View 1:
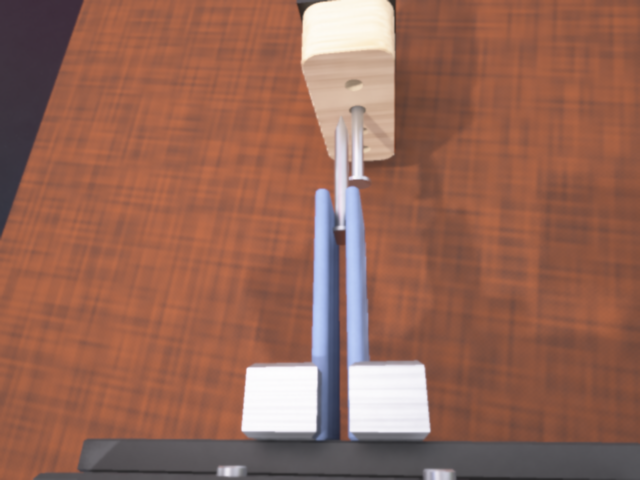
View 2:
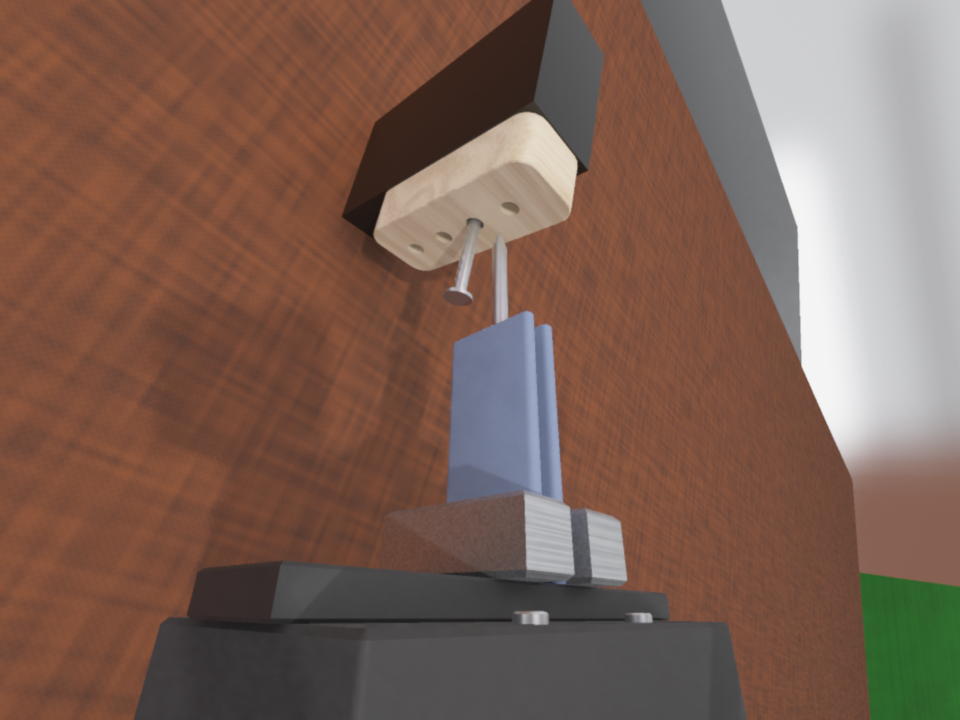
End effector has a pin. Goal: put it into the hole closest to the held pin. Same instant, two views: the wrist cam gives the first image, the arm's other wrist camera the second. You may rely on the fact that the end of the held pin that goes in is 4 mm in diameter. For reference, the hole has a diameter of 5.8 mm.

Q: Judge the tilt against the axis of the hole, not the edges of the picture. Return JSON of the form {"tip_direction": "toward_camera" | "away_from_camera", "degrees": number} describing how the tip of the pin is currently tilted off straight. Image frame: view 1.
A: {"tip_direction": "away_from_camera", "degrees": 11}
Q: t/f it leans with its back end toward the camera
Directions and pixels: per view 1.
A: true
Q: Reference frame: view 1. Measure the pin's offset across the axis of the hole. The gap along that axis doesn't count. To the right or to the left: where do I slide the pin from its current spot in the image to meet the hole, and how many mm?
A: To the right, 3.7 mm
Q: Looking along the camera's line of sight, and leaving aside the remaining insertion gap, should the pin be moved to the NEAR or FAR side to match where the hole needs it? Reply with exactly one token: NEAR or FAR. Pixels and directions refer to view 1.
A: FAR
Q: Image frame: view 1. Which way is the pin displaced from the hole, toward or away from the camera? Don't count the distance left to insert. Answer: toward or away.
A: toward
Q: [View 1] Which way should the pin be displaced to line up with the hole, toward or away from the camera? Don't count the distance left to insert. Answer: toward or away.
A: away
